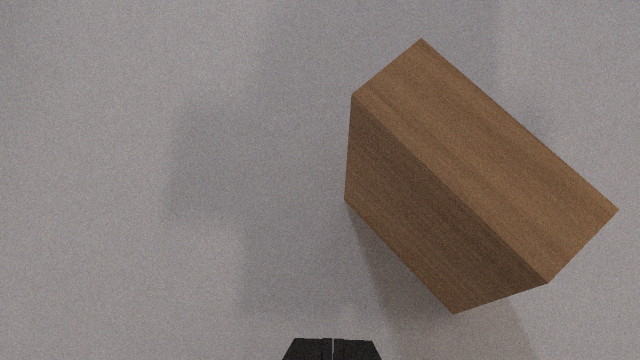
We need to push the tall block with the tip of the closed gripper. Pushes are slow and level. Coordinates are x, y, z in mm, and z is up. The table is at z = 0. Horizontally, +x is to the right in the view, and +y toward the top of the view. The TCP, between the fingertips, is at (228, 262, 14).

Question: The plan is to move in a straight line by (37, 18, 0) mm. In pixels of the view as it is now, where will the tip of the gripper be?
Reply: (477, 282)

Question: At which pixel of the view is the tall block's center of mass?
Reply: (440, 203)

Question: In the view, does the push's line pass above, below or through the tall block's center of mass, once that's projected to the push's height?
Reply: Below it

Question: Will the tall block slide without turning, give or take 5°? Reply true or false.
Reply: false
